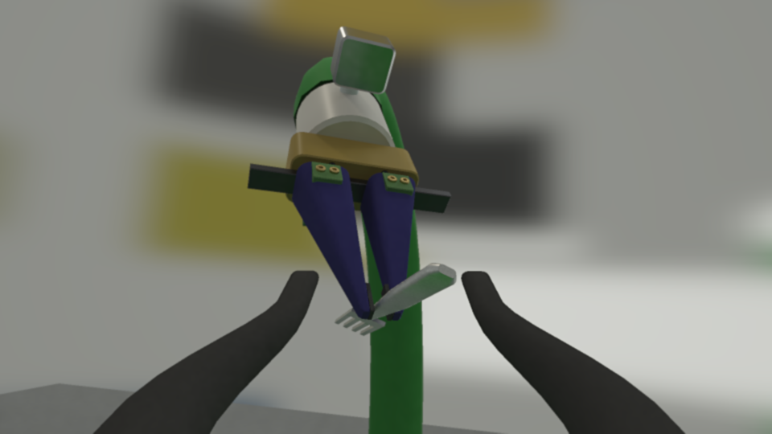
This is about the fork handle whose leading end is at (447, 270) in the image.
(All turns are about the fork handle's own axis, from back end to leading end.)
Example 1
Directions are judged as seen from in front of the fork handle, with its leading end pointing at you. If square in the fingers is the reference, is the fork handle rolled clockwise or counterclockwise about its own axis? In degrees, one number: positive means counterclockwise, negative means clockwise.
-21
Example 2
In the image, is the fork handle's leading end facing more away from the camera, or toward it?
toward
